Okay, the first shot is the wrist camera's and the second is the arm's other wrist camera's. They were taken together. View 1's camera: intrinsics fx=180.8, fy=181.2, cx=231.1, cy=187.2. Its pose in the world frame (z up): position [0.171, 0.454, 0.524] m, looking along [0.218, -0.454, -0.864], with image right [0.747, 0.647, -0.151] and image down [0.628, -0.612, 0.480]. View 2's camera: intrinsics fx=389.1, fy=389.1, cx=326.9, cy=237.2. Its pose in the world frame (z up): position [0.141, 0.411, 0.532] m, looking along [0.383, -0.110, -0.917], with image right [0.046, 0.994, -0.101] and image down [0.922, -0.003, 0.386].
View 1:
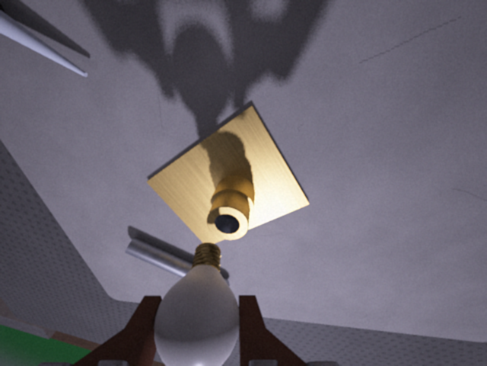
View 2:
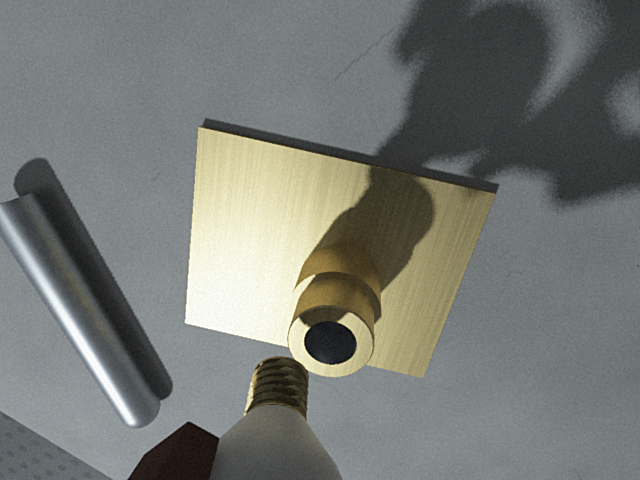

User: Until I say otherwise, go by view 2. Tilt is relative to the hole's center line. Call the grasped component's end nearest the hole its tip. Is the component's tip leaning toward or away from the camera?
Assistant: It's leaning toward the camera.

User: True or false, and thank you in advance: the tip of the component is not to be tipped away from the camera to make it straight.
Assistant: False

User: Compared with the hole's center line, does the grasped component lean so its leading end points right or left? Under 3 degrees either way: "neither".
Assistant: left

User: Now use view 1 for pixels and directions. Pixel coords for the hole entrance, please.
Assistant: (227, 224)

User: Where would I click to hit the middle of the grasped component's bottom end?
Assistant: (208, 250)

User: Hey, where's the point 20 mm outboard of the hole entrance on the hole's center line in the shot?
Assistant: (218, 257)

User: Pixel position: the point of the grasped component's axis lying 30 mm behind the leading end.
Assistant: (197, 327)

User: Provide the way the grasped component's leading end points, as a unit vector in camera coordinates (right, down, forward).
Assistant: [0.00, -0.49, 0.87]

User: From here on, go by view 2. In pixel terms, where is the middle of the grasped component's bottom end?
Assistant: (281, 374)

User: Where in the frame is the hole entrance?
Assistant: (330, 343)

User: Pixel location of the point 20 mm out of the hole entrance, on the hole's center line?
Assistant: (320, 409)

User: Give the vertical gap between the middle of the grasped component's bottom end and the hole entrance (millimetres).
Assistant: 12 mm

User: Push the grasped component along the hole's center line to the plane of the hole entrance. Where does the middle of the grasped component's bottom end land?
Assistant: (291, 339)

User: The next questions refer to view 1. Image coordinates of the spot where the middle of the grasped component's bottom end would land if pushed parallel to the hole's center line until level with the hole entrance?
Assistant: (214, 232)
